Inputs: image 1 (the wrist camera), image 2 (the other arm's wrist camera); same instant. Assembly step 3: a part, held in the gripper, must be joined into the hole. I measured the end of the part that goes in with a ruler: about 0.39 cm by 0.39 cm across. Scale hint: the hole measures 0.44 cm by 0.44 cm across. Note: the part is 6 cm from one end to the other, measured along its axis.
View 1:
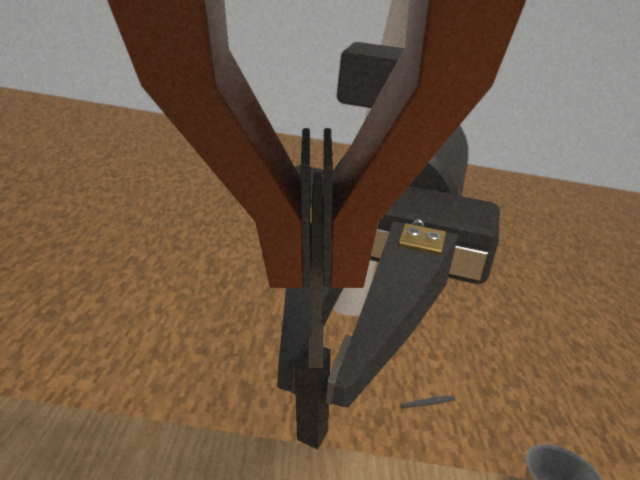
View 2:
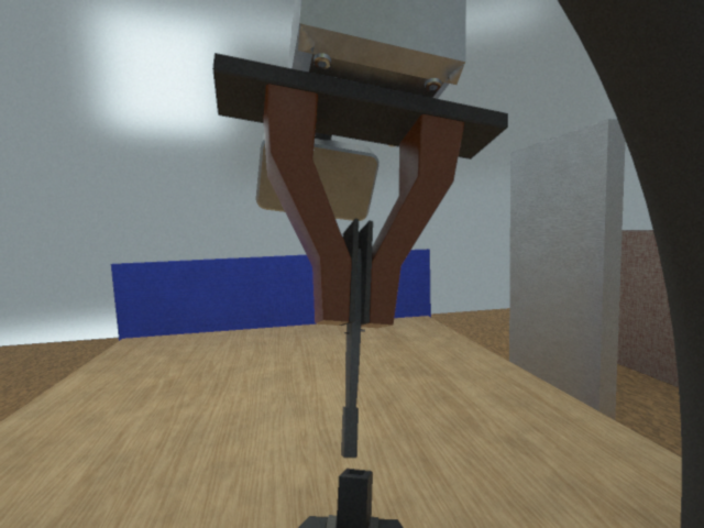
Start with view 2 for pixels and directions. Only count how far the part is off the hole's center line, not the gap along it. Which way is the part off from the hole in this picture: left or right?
left
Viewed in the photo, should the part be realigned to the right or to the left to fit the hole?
Right
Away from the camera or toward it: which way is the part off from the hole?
away
